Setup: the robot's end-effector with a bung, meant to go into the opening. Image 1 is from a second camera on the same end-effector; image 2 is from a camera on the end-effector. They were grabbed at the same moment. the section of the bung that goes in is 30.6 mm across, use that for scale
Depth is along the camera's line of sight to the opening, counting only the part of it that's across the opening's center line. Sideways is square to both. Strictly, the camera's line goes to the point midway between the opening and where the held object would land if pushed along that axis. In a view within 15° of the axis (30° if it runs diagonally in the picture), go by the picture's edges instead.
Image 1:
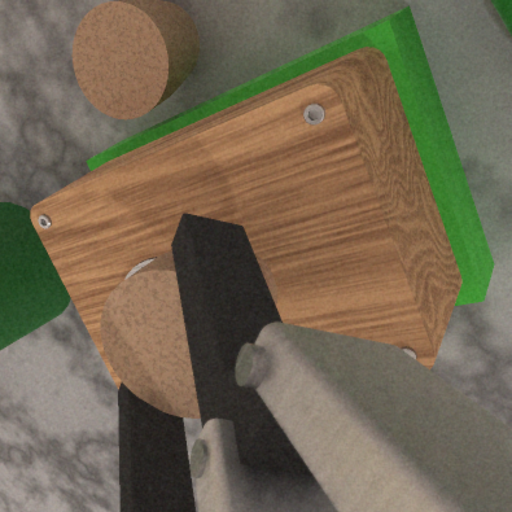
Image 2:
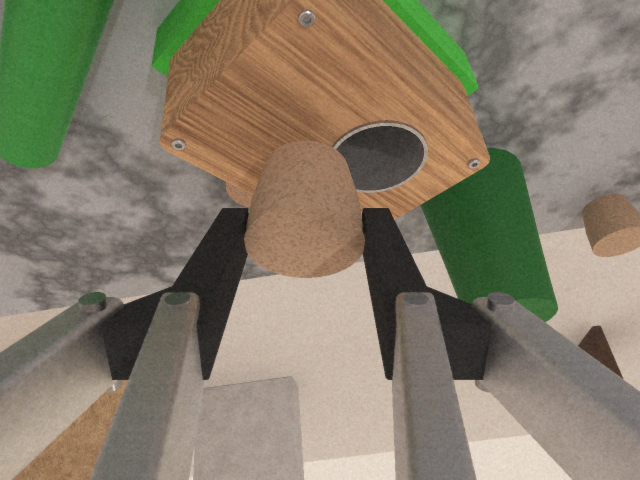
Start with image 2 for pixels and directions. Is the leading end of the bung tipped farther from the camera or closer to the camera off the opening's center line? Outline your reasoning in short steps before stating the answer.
Leading end at (306, 172)
20 mm back along its center line: (305, 224)
If it were straight, that would be at (311, 226)
The difference has a component of 2.7 px closer to the camera
At about 2.11 px/mm, that's 2.7 / 2.11 = 1.3 mm
Its tail end leans asin(1.3 / 20) = 4° that way, so its leading end points farther from the camera
=> Farther
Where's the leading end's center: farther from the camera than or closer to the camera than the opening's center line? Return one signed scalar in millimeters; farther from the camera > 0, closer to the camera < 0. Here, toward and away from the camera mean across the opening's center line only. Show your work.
Image 2: leading end at (306, 172), opening at (377, 160)
Image 1: leading end at (221, 290), opening at (174, 315)
Let g be the gap along the axis, d the offset away from image 2's camera, and s the offset to the right in image 2
s ≈ -22.9 mm
In image 2 it looks -1.2 mm out along the axis: 0.75 g + 0.66 d + 0.06 s = -1.2
In image 1 it looks 3.6 mm across the axis (right is positive): -0.9 d + 0.44 s = 3.6
Solving: g = 13.6 mm, d = -15.2 mm
=> -15.2
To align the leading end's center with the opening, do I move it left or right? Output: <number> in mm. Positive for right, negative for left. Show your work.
Leading end at (306, 172), opening at (377, 160)
Gap along the axis ≈ 13.7 mm
Pushed straight in, it lands at (303, 139)
Its miss has a component of 70.2 px left
Scale that way ≈ 3.07 px/mm
Offset = 70.2 / 3.07 = 22.9 mm
=> +22.9
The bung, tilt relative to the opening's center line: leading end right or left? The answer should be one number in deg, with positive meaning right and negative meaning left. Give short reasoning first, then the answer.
Leading end at (306, 172)
20 mm back along its center line: (305, 224)
If it were straight, that would be at (311, 226)
The difference has a component of 5.6 px left
At about 3.59 px/mm, that's 5.6 / 3.59 = 1.6 mm
Its tail end leans asin(1.6 / 20) = 5° that way, so its leading end points right
=> +5
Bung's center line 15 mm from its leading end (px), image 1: (197, 319)
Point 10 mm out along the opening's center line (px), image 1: (156, 334)
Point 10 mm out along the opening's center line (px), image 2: (382, 183)
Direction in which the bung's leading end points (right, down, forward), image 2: [0.00, -0.80, 0.60]
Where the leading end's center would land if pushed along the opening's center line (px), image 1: (244, 264)
